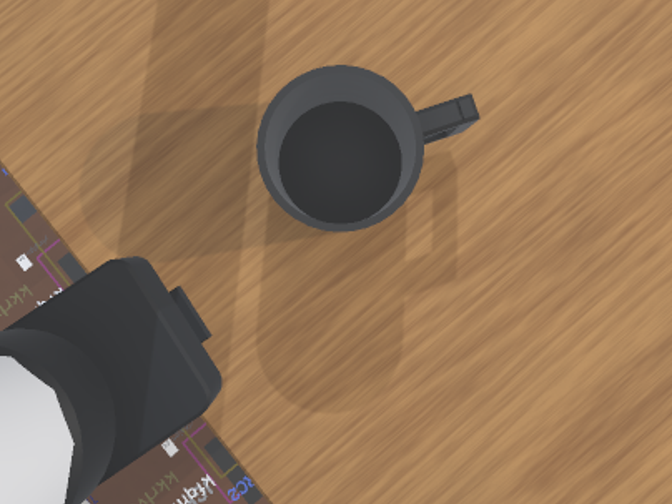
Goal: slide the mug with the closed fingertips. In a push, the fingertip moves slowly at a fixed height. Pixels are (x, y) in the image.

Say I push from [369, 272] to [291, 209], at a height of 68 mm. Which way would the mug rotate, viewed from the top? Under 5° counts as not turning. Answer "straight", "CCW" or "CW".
CW
